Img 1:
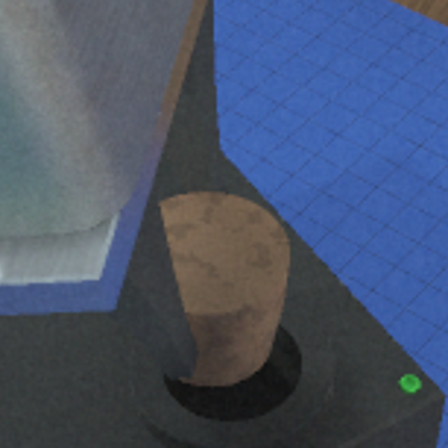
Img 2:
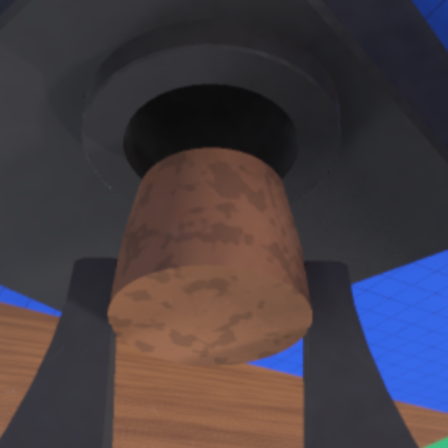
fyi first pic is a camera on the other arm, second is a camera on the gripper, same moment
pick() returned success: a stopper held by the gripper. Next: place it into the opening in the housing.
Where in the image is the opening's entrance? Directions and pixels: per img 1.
(232, 364)

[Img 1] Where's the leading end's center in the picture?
(211, 338)

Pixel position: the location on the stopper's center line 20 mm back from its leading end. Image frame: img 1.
(207, 261)

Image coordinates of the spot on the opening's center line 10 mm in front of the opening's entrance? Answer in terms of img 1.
(228, 329)

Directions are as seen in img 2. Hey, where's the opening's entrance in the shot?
(210, 150)

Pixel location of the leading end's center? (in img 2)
(211, 199)

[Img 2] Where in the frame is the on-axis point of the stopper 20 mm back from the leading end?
(210, 306)

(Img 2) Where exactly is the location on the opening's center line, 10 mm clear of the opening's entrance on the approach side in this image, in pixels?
(210, 200)

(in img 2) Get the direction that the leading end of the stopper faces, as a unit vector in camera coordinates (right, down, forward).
[0.02, -0.86, 0.51]

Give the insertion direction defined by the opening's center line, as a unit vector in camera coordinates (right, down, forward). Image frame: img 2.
[0.02, -0.88, 0.47]

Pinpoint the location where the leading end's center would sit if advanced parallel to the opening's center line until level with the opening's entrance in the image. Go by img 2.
(212, 164)

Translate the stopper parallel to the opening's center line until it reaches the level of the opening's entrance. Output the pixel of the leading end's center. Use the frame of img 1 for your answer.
(214, 363)

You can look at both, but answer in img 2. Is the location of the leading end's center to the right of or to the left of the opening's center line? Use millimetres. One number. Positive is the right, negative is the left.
0

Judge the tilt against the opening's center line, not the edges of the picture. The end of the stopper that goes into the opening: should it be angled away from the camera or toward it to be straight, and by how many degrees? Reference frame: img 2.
Toward the camera, 3°

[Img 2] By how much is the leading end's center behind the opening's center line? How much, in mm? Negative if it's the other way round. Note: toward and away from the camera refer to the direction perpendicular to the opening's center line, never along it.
4

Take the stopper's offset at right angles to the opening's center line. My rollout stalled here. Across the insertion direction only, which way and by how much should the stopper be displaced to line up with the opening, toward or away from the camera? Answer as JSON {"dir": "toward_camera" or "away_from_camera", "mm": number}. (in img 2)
{"dir": "toward_camera", "mm": 4}

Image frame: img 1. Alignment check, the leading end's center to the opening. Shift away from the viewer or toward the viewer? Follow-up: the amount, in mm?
toward, 1 mm

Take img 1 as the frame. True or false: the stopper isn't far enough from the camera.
False
